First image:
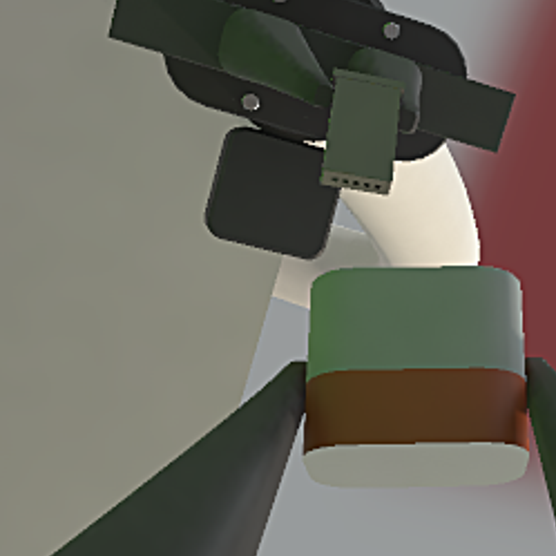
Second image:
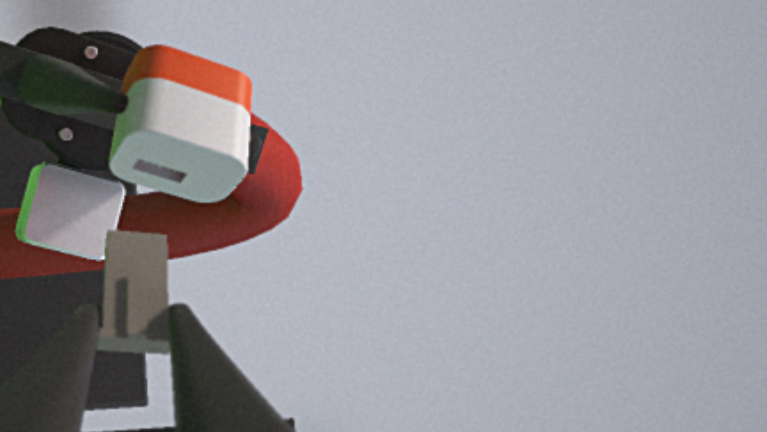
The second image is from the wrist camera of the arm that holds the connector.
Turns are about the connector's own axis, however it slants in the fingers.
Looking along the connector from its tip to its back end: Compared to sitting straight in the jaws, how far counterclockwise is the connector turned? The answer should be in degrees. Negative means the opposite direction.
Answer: 8

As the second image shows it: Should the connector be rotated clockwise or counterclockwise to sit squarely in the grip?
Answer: counterclockwise
